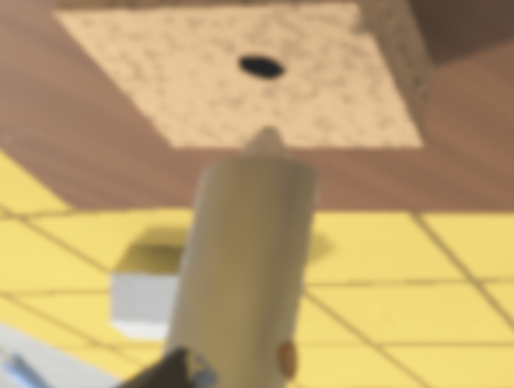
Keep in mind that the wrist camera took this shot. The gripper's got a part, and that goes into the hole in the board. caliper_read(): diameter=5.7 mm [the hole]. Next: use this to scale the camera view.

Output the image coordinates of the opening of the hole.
[261, 67]
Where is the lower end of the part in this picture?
[270, 130]
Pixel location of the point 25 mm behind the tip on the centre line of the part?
[230, 336]
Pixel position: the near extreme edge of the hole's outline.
[263, 54]
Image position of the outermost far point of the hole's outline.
[259, 79]
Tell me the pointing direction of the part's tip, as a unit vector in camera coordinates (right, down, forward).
[0.06, -0.84, 0.54]
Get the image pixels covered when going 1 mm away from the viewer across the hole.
4.3
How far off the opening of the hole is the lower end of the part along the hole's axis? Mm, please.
9 mm
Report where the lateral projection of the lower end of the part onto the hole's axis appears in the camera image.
[247, 132]
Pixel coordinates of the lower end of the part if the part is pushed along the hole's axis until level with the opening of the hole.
[283, 64]
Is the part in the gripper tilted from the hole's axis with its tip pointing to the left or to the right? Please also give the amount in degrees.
left, 0.6°
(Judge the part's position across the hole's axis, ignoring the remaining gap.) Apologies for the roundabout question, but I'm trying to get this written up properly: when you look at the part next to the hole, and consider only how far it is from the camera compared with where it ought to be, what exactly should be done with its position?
Move it farther from the camera
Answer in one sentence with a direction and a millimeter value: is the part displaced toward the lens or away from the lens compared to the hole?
It is displaced 2 mm toward the lens.
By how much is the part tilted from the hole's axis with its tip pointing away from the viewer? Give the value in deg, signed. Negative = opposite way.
7.7
